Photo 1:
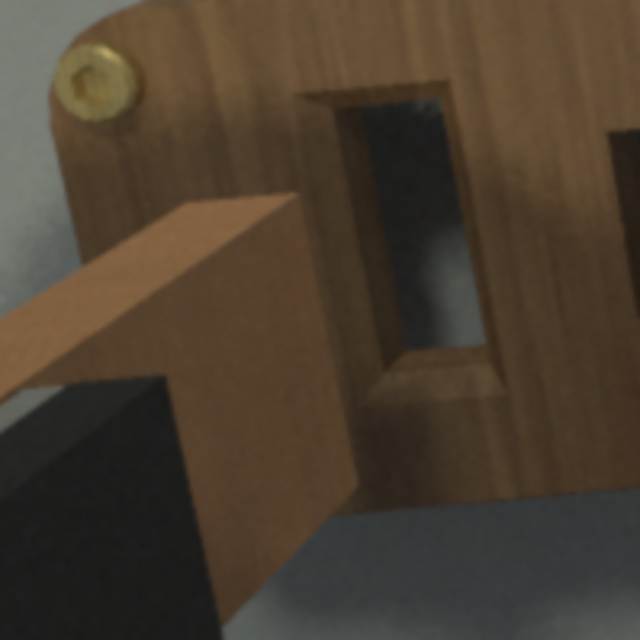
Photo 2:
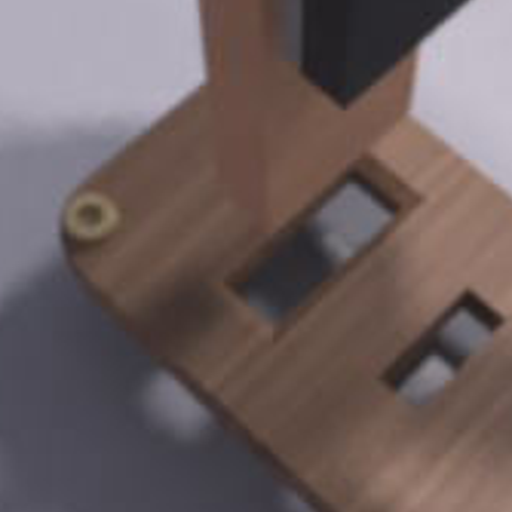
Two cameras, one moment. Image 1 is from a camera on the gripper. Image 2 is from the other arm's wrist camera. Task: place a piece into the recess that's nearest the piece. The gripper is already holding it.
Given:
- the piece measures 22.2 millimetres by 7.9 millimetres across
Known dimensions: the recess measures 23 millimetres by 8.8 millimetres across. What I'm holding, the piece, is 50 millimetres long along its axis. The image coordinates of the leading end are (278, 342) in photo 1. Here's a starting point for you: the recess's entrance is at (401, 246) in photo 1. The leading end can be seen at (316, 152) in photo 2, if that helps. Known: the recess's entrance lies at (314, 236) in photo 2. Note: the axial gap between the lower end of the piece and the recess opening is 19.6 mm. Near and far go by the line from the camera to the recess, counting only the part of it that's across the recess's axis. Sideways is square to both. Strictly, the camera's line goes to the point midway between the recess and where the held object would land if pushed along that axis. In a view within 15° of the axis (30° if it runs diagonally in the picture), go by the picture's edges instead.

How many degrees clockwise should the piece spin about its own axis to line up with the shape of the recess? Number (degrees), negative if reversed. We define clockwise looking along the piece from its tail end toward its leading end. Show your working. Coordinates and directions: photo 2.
Across its leading end, its midline runs from (294, 134) to (337, 170)
Matched to the recess, that would run from (294, 134) to (337, 170)
So it's rolled about 0°
=> 0
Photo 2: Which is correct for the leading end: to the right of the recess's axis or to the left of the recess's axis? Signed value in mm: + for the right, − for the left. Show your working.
Leading end at (316, 152), recess at (314, 236)
Gap along the axis ≈ 19.6 mm
Pushed straight in, it lands at (314, 234)
Its miss has a component of 0.5 px to the left
Scale that way ≈ 8.2 px/mm
Offset = 0.5 / 8.2 = 0.1 mm
=> -0.1
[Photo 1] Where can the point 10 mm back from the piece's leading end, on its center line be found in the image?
(204, 403)
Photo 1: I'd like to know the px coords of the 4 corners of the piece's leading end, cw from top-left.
(203, 208), (296, 199), (351, 472), (261, 481)
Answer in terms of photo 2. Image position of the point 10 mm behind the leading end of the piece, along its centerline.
(317, 103)
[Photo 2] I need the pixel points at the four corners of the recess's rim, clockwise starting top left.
(221, 275), (353, 157), (404, 199), (273, 322)
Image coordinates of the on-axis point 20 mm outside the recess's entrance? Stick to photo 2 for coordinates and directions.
(316, 153)
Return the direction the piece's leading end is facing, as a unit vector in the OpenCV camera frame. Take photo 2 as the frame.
[-0.06, 0.48, 0.88]
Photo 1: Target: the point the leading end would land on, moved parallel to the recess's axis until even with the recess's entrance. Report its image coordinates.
(397, 244)
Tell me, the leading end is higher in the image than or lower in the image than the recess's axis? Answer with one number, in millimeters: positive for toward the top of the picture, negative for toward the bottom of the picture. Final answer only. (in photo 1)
0.3
